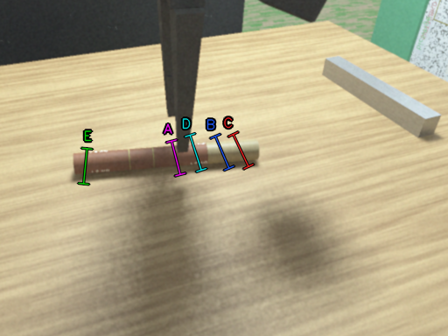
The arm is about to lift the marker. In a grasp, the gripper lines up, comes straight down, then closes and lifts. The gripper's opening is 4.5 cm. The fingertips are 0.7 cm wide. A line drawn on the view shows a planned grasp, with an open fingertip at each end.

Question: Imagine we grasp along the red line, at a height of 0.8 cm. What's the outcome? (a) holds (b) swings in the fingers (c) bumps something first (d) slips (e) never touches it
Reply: a
